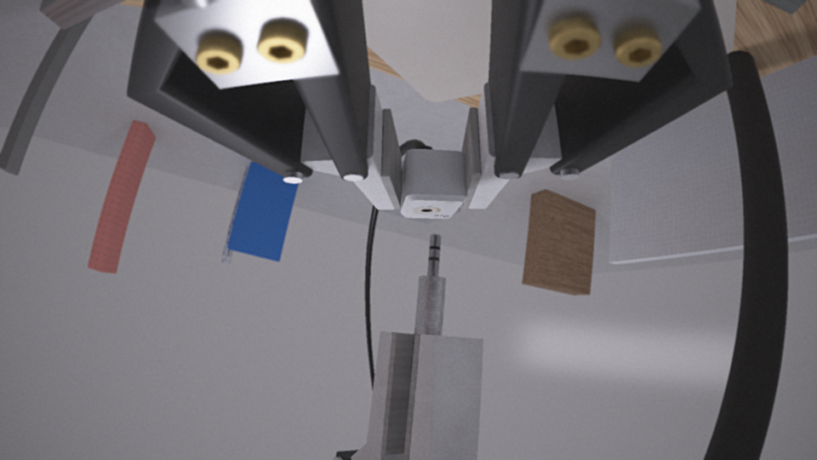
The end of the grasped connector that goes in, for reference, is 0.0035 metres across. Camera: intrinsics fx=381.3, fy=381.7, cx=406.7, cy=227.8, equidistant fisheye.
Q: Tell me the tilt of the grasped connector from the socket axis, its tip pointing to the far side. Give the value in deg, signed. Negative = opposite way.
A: 4
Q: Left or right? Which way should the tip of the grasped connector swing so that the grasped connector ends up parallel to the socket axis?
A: left
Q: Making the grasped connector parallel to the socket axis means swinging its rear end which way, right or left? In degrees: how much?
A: right, 5°
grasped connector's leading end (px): [435, 234]
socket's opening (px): [426, 210]
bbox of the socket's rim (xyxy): [420, 208, 432, 211]
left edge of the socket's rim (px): [420, 210]
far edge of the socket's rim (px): [426, 211]
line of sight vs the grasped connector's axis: 74°
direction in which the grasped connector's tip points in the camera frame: [0.09, -0.95, 0.28]
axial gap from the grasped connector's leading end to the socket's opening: 8.3 mm
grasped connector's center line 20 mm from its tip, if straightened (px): [436, 297]
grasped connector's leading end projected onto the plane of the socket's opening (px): [435, 209]
